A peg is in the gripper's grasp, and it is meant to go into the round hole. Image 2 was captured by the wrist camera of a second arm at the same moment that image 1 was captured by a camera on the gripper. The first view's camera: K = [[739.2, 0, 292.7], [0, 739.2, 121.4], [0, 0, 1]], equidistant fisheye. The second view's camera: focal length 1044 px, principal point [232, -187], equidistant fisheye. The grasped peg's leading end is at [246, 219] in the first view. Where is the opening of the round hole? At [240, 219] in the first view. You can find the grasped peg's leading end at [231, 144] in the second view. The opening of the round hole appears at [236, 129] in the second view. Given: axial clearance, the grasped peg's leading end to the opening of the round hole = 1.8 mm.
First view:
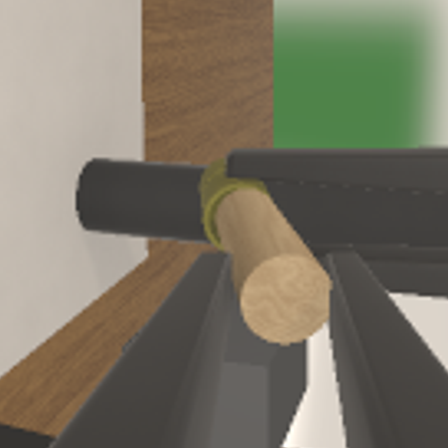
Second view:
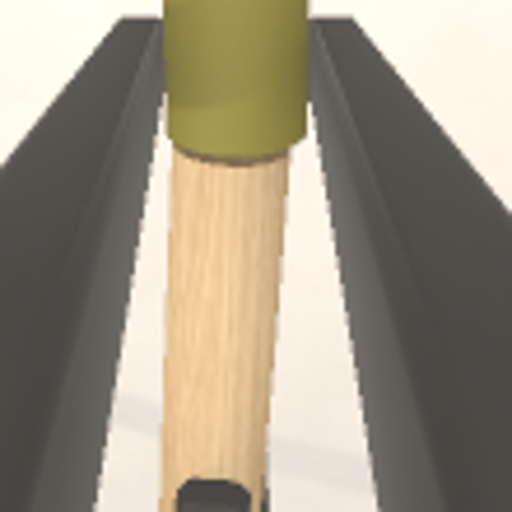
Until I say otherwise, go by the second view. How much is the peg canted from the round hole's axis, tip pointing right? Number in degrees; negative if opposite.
3

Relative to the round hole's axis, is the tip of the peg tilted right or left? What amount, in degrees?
3 degrees right

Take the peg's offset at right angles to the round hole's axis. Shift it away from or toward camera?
Away

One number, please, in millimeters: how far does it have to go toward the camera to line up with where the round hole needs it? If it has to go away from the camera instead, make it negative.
-1.6 mm
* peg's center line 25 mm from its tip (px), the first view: [257, 240]
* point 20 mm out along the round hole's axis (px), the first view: [246, 240]
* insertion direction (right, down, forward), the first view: [-0.15, -0.13, 0.98]
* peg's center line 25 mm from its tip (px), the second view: [222, 293]
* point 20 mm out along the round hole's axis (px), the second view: [236, 250]
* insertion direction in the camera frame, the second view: [0.00, -1.00, -0.06]
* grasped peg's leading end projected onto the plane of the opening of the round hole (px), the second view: [231, 133]
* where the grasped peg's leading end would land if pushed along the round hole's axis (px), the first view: [246, 217]

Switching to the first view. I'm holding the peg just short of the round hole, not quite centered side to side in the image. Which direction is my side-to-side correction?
Leftward.

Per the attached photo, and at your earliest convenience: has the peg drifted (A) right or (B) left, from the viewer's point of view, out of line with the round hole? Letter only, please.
A
